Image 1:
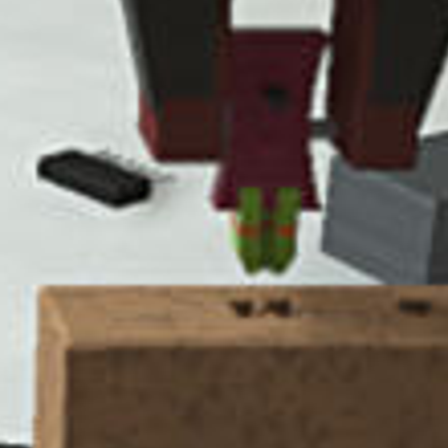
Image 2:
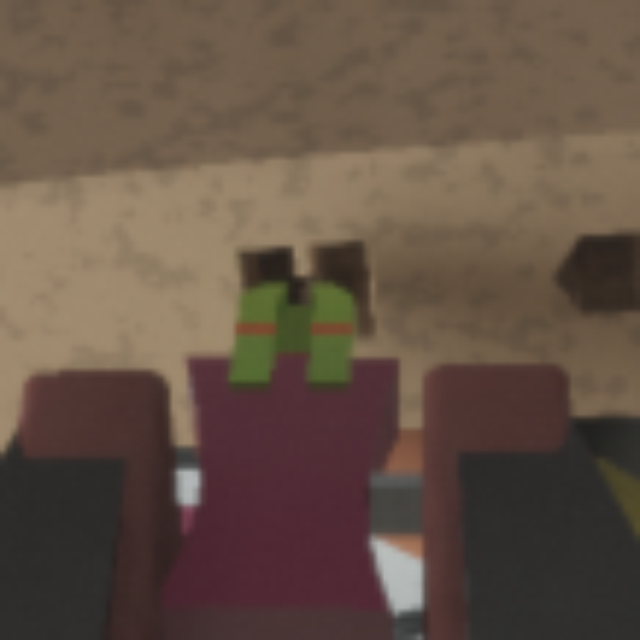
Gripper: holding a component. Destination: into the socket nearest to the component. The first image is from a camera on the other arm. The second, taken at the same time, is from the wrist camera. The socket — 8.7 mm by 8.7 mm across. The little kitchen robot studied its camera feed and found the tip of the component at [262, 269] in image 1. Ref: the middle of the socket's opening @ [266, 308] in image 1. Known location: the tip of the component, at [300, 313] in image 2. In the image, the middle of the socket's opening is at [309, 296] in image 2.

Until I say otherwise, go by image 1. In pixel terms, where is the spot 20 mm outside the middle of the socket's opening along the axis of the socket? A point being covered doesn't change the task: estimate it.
[277, 156]

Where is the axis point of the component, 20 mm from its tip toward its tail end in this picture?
[268, 117]

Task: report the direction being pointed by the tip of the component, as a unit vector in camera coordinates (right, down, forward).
[-0.02, 0.92, 0.39]

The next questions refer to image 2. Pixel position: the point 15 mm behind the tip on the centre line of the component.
[288, 462]

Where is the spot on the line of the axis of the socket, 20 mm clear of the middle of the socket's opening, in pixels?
[305, 492]

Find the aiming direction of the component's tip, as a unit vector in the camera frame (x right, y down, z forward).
[0.03, -0.71, 0.70]

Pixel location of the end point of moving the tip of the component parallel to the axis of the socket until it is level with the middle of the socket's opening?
[301, 272]

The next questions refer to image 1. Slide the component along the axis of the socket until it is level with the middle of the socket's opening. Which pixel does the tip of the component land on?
[260, 303]

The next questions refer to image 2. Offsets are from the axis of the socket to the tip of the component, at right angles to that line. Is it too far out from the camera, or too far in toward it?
Too far in toward the camera, 2 mm.

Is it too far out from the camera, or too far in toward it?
Too far in toward the camera, 2 mm.

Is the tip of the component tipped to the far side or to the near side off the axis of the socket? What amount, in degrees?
0 deg

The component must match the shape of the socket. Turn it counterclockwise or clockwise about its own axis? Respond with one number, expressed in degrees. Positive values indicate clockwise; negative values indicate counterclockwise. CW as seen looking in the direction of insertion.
-5

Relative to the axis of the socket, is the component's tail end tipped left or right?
Left
